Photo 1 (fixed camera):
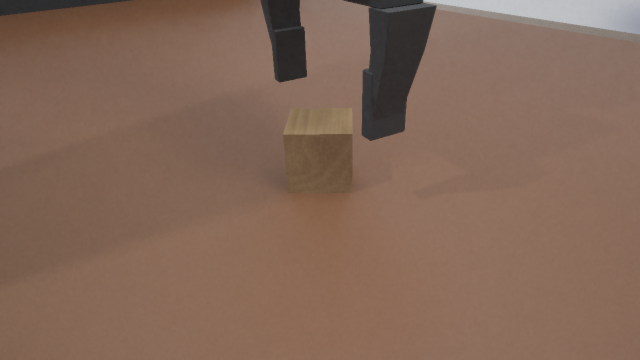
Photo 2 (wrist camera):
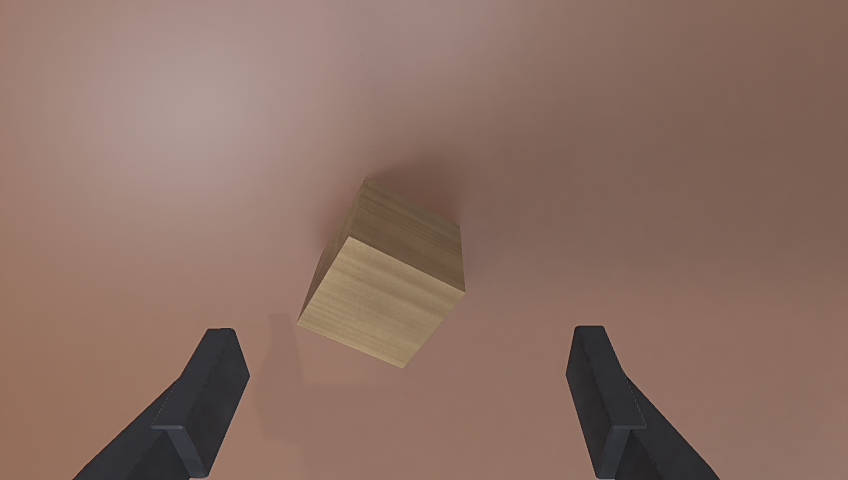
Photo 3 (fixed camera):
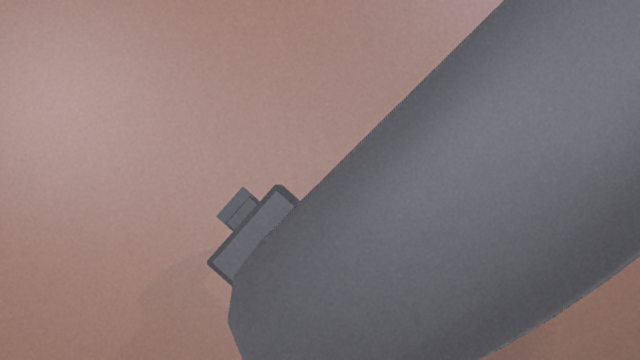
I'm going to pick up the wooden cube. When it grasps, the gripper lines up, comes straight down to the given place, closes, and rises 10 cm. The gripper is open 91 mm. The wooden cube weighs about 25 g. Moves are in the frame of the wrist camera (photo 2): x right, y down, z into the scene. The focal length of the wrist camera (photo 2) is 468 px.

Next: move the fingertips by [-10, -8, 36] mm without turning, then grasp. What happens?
It slips out as the fingers close.

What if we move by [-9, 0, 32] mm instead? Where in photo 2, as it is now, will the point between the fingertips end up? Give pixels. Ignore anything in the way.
[382, 329]

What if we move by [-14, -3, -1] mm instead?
[352, 343]
